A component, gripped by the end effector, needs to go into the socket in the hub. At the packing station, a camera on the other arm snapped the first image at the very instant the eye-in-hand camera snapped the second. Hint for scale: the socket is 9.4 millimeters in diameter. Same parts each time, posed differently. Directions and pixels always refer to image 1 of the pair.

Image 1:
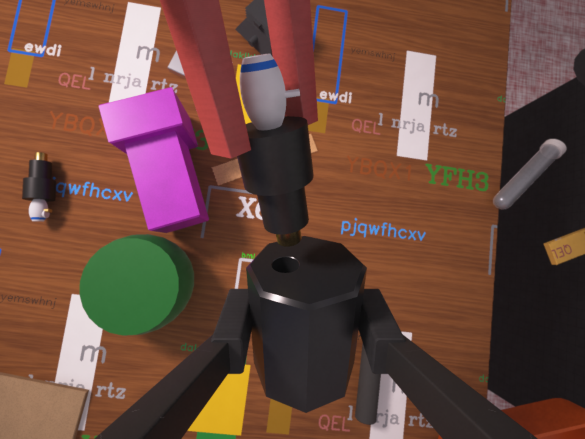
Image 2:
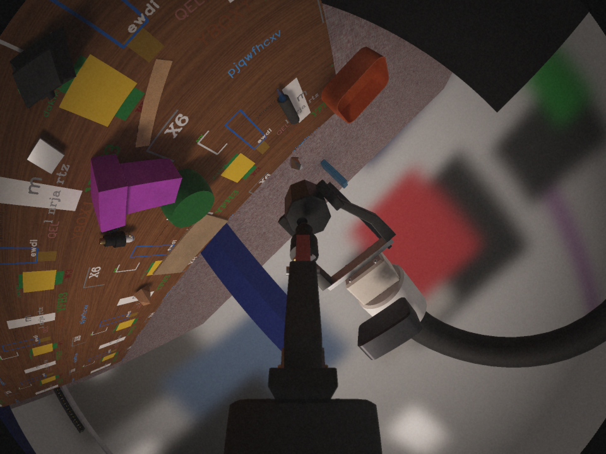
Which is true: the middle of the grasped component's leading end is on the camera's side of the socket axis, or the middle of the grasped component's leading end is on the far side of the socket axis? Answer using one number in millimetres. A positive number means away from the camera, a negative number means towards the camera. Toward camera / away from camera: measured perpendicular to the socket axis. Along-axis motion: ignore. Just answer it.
0.1
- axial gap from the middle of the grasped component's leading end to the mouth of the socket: 9.8 mm

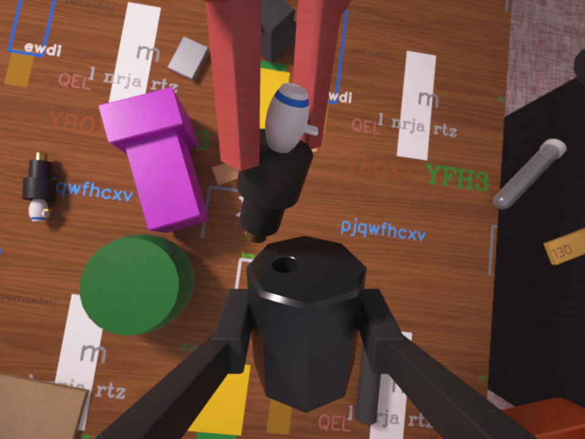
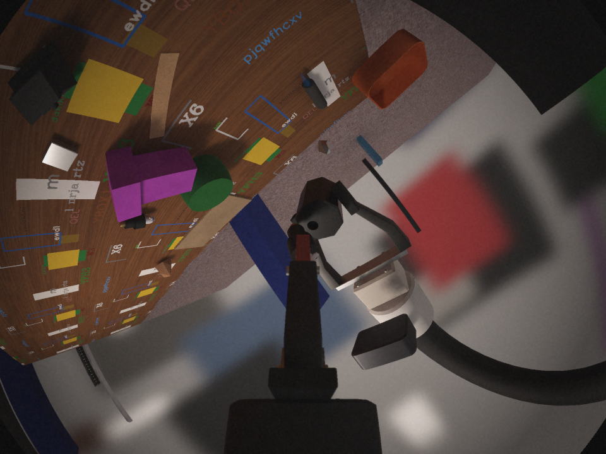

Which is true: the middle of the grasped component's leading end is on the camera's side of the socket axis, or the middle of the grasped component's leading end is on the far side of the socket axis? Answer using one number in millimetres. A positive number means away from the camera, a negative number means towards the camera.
12.3
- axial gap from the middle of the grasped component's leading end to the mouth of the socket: 4.8 mm

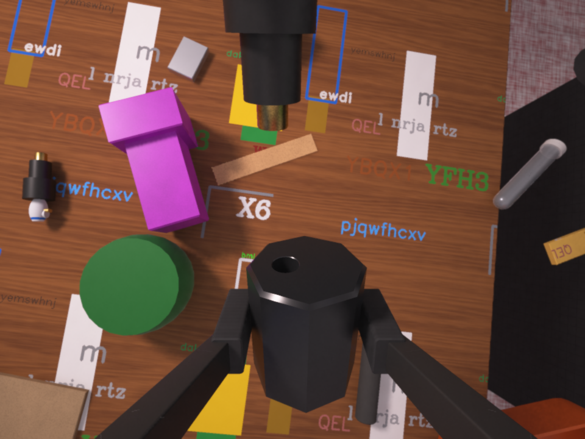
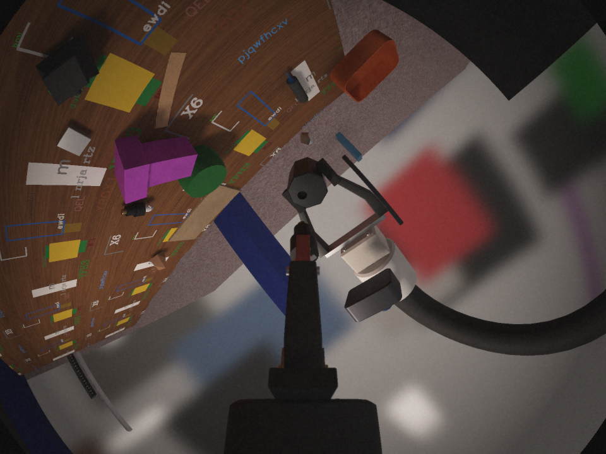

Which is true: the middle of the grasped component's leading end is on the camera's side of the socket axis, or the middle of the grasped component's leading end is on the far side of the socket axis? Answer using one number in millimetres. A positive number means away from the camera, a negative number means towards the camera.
-3.1
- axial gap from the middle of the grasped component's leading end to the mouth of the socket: 47.2 mm

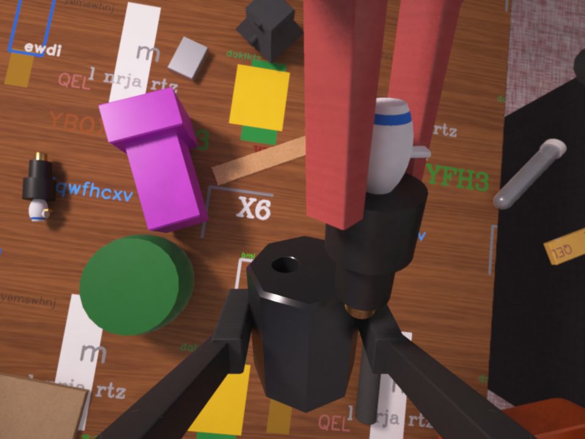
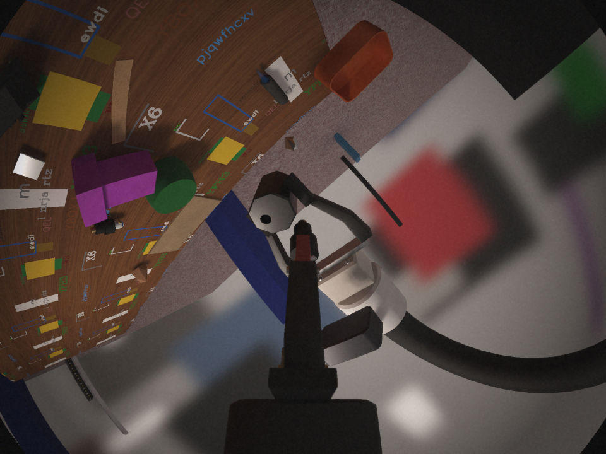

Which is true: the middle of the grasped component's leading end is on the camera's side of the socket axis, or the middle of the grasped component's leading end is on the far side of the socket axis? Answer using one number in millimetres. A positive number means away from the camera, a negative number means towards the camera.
-21.0
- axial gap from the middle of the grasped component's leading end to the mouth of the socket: 2.0 mm

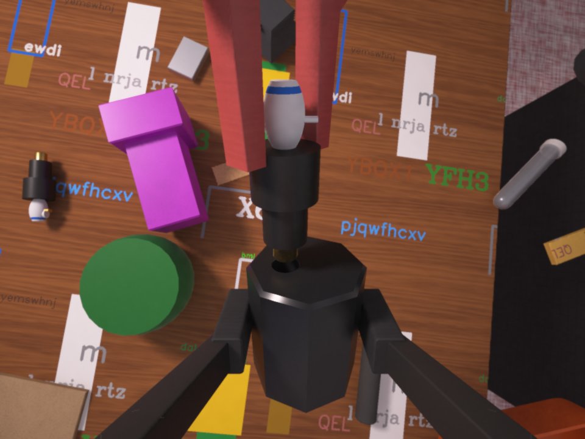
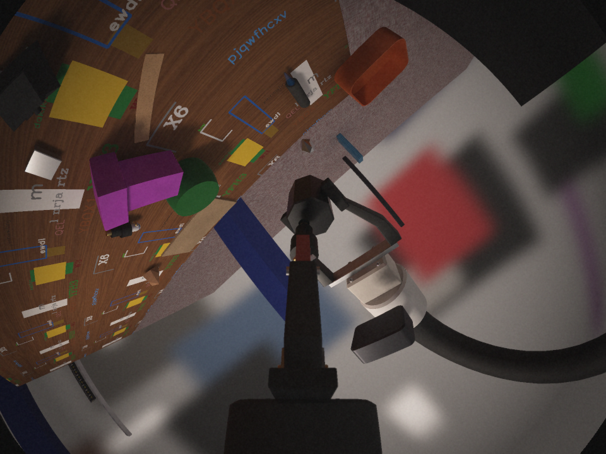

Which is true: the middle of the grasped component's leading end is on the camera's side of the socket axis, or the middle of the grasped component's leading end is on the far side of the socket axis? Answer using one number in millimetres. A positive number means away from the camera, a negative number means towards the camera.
0.0
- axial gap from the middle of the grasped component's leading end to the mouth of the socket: 3.5 mm
